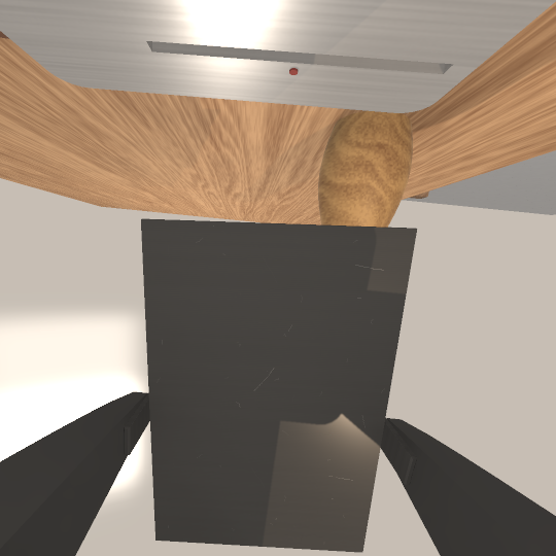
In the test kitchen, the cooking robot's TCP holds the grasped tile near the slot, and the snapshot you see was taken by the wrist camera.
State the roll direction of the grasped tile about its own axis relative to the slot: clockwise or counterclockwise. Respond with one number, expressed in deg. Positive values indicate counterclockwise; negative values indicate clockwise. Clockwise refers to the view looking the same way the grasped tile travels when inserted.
-2
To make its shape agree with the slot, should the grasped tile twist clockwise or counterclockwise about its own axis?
Counterclockwise
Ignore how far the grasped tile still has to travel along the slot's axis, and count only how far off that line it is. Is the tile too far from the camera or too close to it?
Too close to the camera, by 3.4 mm.
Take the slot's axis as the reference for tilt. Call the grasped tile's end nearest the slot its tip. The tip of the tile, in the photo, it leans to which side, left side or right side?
left
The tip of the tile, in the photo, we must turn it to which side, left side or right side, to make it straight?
right
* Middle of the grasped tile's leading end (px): [277, 223]
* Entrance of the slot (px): [296, 57]
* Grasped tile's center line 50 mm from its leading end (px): [265, 415]
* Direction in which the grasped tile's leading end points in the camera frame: [0.04, -0.97, -0.23]
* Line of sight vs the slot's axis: 60°
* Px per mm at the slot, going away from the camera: 3.1
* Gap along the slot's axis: 34.8 mm
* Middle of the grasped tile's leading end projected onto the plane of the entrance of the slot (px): [298, 46]
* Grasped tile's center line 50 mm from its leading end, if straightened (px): [254, 414]
